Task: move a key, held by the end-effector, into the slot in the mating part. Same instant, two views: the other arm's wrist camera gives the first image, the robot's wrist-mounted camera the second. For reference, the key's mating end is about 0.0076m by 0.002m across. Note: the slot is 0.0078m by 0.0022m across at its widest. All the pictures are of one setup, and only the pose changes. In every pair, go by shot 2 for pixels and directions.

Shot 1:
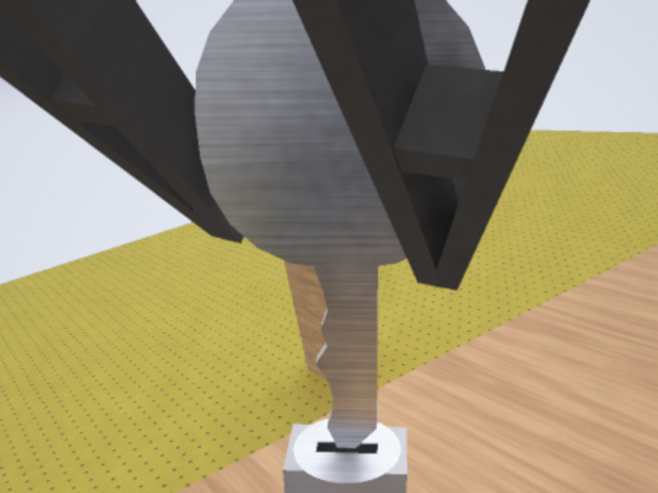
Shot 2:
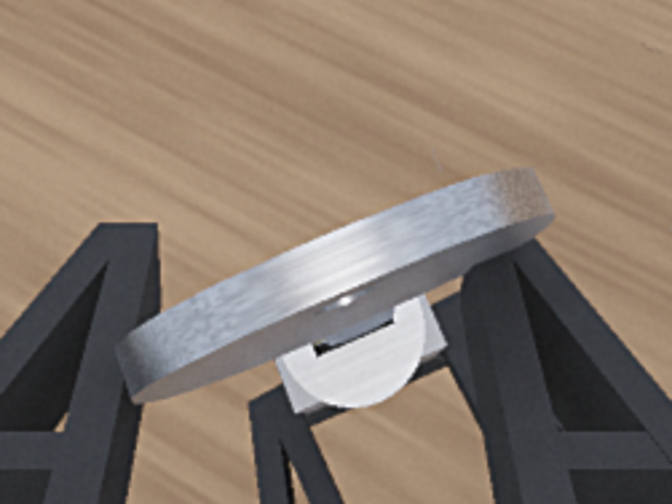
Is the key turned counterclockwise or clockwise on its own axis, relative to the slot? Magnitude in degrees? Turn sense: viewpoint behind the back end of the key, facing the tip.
0°
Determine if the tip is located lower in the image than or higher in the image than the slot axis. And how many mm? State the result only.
Higher, 0.1 mm
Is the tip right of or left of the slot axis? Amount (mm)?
0.0 mm
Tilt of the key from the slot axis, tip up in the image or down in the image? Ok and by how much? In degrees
0°
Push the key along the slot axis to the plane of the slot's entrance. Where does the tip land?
(350,327)
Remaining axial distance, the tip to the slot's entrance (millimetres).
0.7 mm

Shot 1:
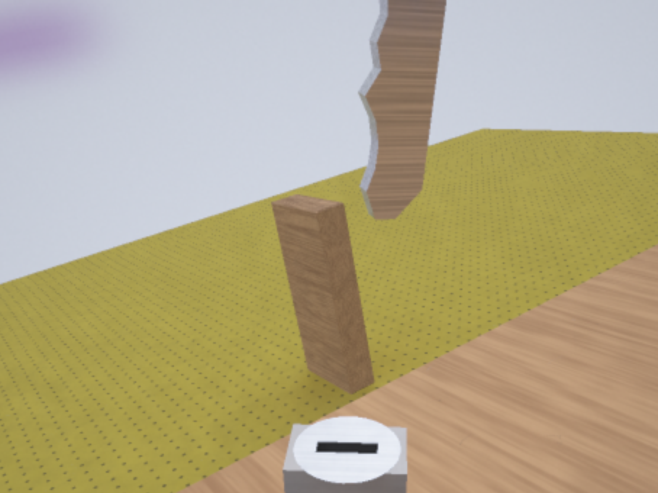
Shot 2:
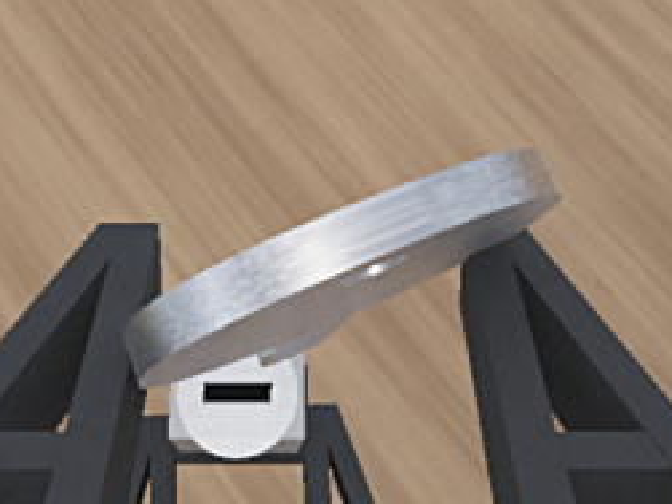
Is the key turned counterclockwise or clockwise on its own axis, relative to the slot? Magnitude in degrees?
Counterclockwise, 23°
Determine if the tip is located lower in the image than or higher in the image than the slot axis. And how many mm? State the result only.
Higher, 0.8 mm
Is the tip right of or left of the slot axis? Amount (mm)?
Right, 4.0 mm
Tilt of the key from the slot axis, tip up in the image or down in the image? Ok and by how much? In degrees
0°
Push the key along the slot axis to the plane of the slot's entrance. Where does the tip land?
(273,385)
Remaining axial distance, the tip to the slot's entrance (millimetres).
30.0 mm

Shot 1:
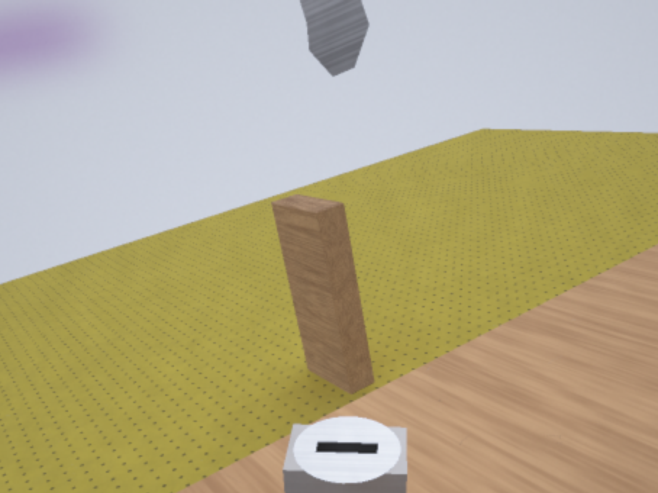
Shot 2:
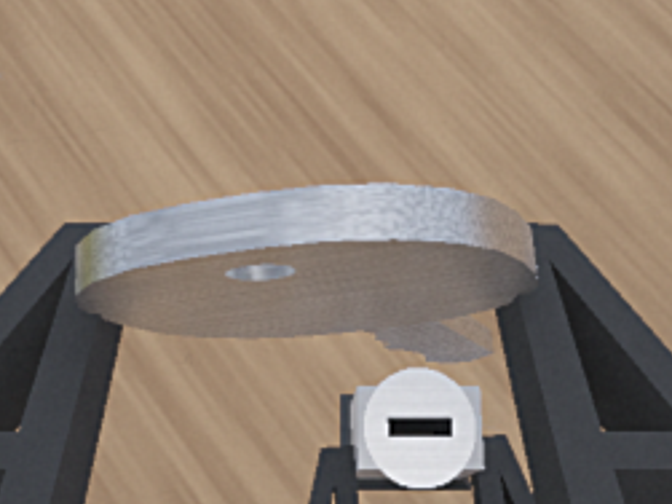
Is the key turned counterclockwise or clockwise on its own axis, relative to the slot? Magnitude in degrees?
Counterclockwise, 4°
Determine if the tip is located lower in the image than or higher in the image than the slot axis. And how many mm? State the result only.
Higher, 3.2 mm
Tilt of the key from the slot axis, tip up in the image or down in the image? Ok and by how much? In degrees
0°
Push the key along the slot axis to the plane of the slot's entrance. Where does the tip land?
(419,398)
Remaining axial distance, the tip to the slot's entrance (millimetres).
43.9 mm

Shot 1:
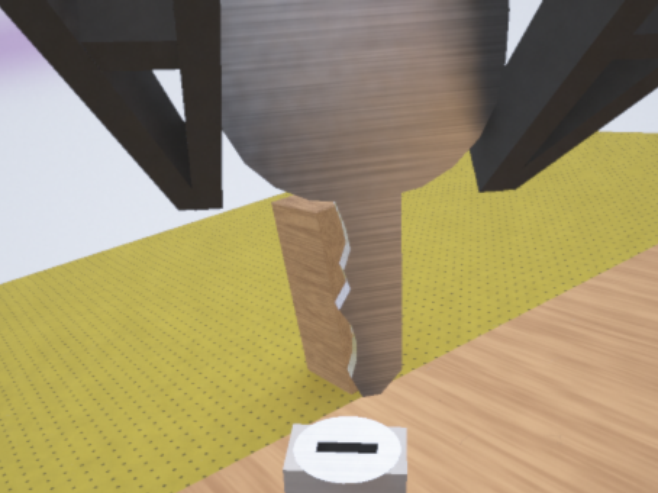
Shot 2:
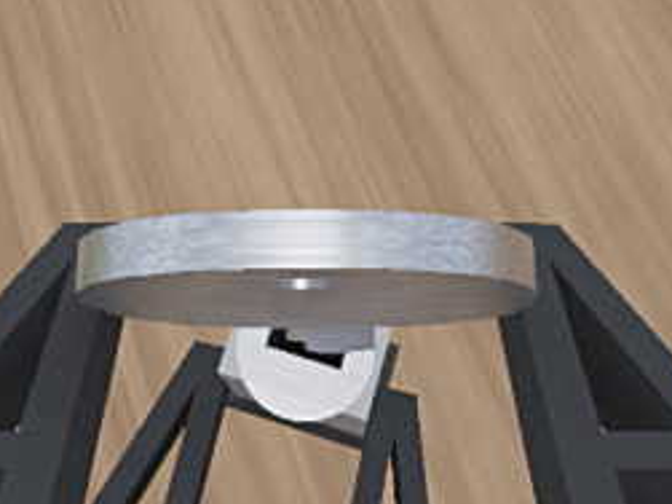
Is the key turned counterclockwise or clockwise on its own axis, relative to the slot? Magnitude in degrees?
Counterclockwise, 17°
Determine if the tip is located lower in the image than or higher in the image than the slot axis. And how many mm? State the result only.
Lower, 0.5 mm
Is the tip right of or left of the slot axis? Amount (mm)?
Right, 2.8 mm
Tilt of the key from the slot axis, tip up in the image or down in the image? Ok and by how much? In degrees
Up, 1°
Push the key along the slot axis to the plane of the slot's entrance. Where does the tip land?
(334,352)
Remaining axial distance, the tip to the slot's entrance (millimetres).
8.4 mm
